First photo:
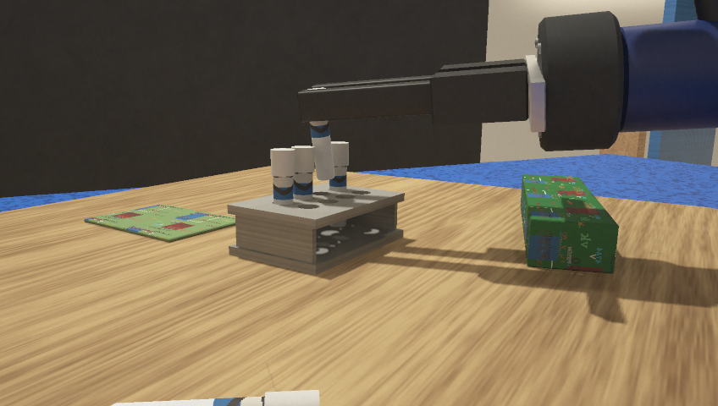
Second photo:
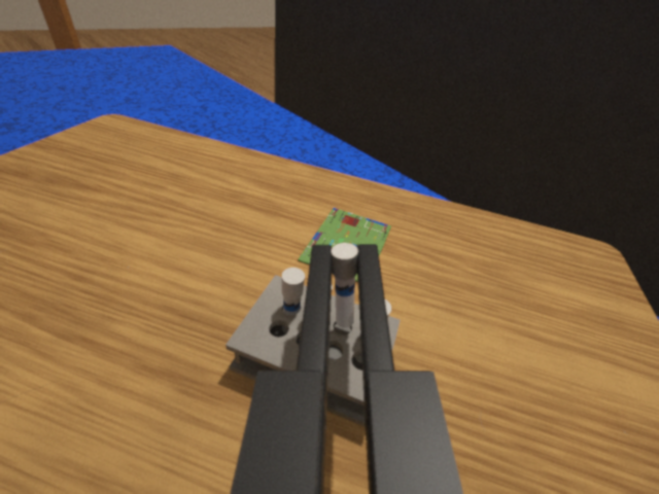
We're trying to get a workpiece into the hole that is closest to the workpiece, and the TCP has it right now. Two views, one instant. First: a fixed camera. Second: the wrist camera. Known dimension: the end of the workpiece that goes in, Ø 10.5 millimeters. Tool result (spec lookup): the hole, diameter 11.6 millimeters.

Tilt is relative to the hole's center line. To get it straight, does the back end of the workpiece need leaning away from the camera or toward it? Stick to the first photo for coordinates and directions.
Away from the camera
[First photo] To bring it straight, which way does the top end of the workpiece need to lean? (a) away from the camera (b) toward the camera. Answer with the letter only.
a
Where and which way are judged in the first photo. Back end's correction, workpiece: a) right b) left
a
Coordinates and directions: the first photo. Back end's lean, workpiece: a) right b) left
b
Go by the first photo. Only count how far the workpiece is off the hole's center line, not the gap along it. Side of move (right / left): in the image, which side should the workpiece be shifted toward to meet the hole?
Left
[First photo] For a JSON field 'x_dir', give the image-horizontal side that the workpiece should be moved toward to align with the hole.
left
